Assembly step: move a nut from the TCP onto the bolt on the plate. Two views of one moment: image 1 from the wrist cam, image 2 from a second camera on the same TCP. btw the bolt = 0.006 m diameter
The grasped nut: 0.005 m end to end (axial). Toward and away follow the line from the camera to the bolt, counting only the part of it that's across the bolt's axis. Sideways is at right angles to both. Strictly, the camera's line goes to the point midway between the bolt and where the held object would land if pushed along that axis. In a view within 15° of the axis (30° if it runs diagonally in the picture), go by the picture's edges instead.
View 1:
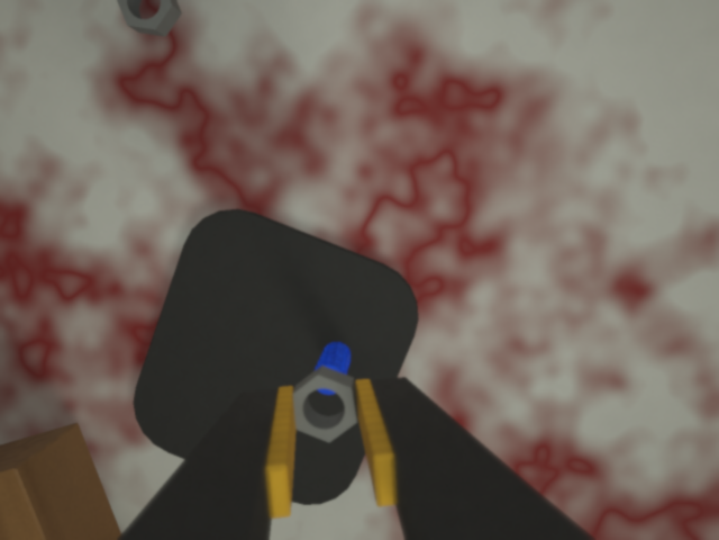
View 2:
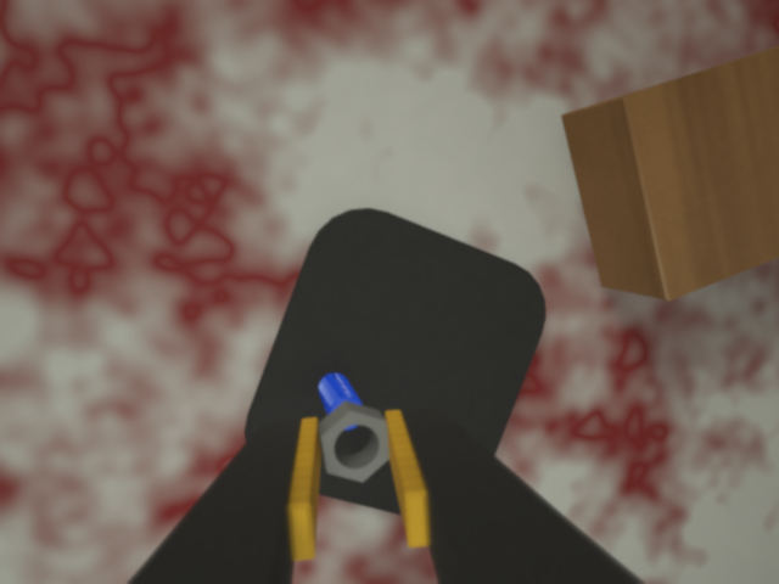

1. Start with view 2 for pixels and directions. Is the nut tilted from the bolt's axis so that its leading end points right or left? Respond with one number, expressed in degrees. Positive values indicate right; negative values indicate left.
0.0
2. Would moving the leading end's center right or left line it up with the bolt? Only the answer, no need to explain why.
right
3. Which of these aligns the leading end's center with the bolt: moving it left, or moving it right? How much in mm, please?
right, 1.0 mm
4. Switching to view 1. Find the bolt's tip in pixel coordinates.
(328, 379)
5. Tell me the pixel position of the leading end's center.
(327, 396)
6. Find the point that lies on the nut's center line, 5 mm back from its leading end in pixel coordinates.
(323, 408)
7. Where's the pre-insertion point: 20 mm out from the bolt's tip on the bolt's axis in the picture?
(311, 426)
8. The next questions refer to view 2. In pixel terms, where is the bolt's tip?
(347, 413)
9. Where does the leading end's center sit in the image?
(350, 434)
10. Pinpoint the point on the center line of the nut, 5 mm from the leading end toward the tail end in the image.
(356, 446)
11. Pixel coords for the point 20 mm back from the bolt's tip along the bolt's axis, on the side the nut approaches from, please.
(373, 463)
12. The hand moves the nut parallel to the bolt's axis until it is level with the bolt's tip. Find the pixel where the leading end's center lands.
(341, 415)
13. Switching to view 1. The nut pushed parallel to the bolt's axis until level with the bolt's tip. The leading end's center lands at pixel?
(333, 379)
